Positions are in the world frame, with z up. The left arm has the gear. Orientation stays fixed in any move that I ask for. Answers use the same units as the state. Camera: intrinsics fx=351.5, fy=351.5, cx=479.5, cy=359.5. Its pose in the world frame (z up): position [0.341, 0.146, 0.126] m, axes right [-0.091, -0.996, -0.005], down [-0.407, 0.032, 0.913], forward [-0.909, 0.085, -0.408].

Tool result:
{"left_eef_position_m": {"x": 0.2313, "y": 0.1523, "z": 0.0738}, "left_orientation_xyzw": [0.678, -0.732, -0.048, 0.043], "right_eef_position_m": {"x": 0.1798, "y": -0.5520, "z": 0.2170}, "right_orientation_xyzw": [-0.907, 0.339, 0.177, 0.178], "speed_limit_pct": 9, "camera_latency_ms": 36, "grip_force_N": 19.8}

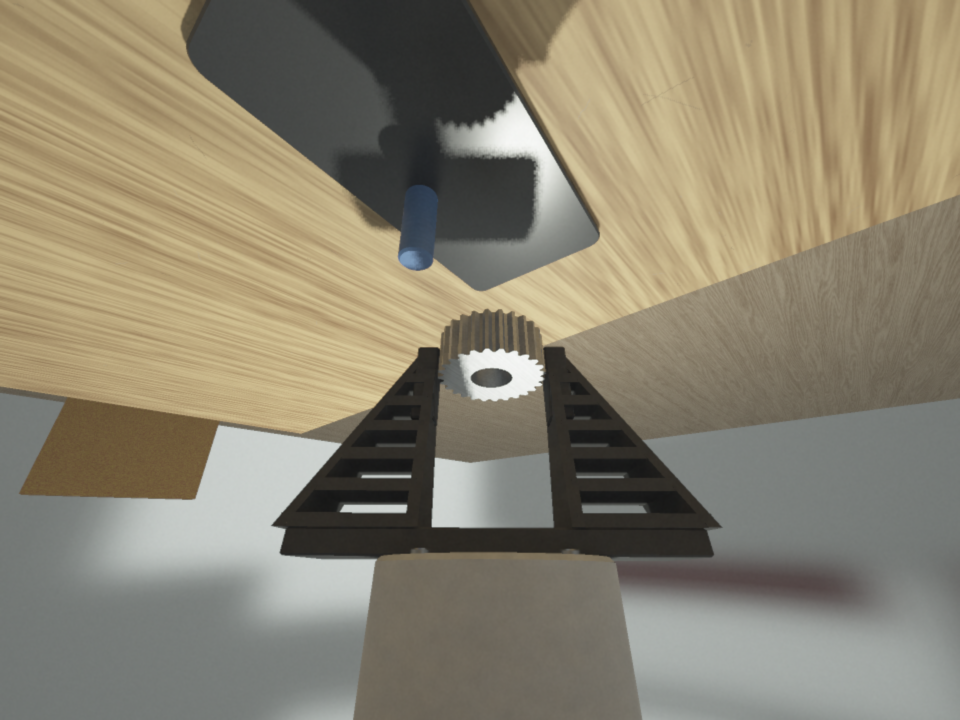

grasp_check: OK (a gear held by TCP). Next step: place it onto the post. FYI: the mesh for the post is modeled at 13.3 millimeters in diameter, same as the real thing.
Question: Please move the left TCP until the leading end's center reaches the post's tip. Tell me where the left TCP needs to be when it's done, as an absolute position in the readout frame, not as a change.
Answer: {"x": 0.2366, "y": 0.1802, "z": 0.0417}

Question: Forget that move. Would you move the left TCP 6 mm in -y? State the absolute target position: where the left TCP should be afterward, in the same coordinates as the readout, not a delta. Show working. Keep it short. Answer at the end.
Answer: Now at {"x": 0.2313, "y": 0.1523, "z": 0.0738}
Move by {"x": 0.0000, "y": -0.0060, "z": 0.0000}
x: 0.2313 + 0.0000 = 0.2313
y: 0.1523 - 0.0060 = 0.1463
z: 0.0738 + 0.0000 = 0.0738
Answer: {"x": 0.2313, "y": 0.1463, "z": 0.0738}
